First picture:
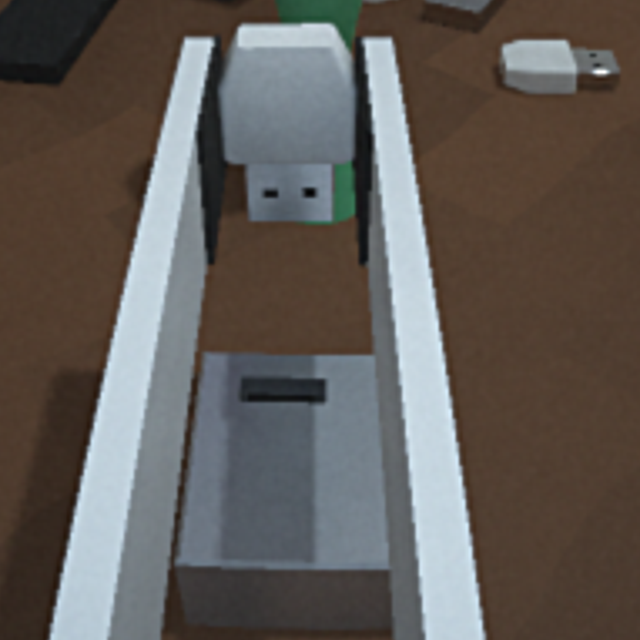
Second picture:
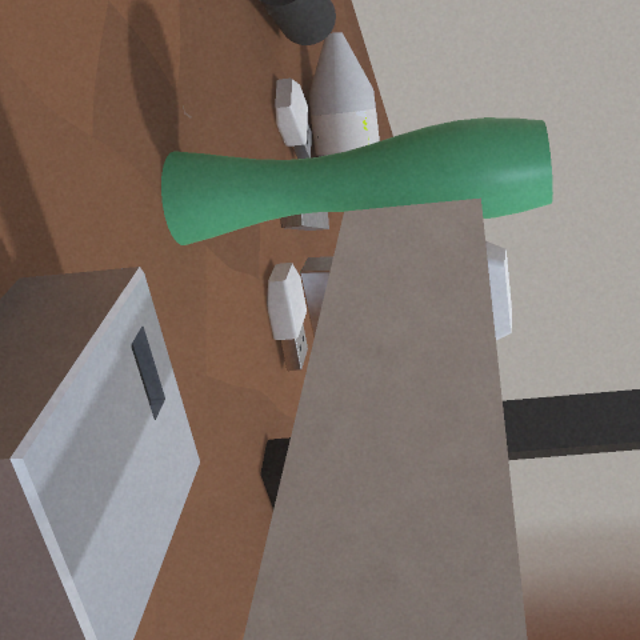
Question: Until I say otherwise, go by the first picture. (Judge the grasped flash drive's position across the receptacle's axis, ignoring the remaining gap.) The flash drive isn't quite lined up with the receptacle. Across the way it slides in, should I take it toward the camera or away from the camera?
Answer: toward
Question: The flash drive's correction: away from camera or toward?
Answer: Toward the camera.
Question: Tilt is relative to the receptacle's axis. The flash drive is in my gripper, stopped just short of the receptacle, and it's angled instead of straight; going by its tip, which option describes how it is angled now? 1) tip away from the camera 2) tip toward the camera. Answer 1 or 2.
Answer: 1
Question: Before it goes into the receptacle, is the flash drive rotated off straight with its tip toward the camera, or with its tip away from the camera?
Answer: It's rotated with its tip away from the camera.
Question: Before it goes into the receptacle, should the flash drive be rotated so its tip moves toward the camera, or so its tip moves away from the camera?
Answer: It should be rotated so its tip moves toward the camera.
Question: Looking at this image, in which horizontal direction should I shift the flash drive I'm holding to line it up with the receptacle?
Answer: To the left.
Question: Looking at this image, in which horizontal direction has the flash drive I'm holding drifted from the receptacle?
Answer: To the right.
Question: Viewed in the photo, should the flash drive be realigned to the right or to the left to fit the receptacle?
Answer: Left
